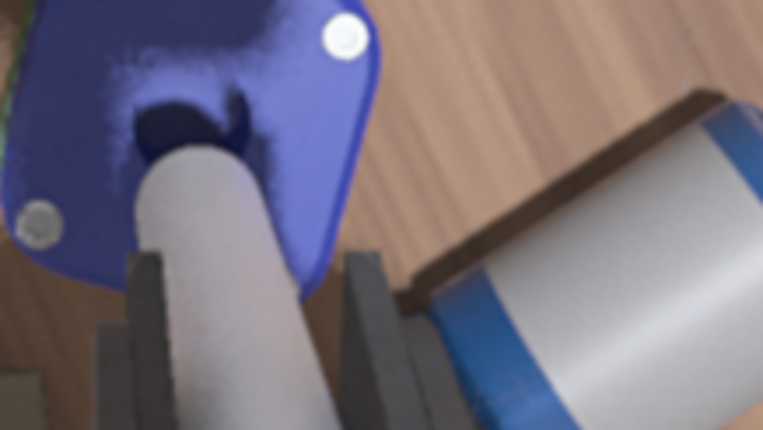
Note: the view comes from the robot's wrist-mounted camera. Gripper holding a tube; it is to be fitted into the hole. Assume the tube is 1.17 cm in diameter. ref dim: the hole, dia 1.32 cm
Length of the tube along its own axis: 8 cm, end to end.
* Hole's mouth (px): (191, 123)
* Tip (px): (199, 210)
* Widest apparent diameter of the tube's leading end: 126 px
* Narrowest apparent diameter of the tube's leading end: 124 px
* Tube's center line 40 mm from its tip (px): (237, 379)
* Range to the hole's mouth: 20.3 cm
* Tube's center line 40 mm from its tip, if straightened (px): (240, 380)
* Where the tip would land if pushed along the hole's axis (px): (181, 136)
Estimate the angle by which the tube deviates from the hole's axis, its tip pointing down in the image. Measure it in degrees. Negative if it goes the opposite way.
0
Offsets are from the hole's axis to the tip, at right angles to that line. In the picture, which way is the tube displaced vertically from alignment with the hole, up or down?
Down
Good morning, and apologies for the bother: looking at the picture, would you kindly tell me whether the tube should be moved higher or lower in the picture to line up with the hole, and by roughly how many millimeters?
Higher, by 1 mm
